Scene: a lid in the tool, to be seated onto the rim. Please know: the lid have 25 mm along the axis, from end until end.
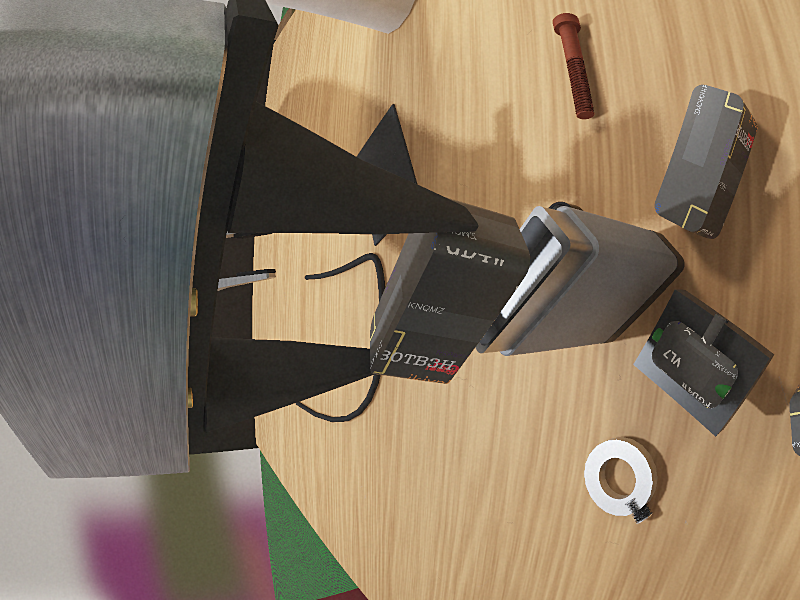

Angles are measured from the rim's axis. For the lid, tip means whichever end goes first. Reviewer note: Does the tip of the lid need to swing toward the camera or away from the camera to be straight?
The tip needs to swing 16.3° away from the camera.

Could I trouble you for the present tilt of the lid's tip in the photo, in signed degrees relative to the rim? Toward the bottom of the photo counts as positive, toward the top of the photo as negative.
+10.6°

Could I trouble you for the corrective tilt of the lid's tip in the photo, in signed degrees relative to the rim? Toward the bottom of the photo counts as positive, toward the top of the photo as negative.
-10.6°

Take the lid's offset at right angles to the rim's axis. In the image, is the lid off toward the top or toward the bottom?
Bottom
